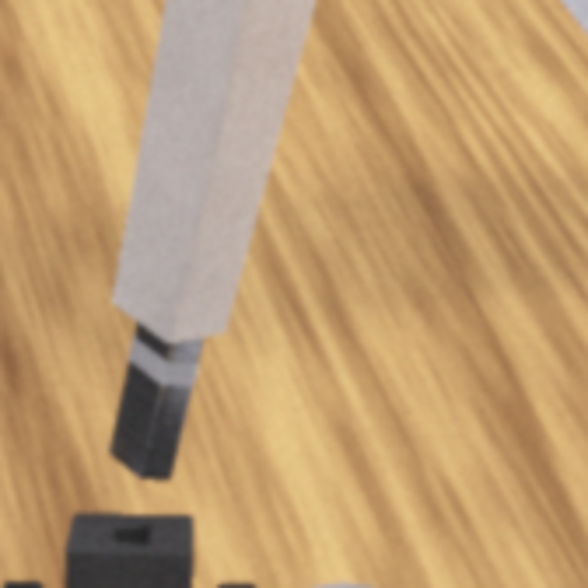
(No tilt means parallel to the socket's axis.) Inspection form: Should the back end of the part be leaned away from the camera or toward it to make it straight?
The back end should be leaned 19° away from the camera.
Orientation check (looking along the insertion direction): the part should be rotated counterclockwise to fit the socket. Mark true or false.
False
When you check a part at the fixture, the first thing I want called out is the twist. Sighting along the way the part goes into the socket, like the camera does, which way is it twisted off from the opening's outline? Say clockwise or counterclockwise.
counterclockwise
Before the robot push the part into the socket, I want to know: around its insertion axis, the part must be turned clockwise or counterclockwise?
Clockwise
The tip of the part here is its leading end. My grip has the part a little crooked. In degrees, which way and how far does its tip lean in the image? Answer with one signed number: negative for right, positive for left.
10°
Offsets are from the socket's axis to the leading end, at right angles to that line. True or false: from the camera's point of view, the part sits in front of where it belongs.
False
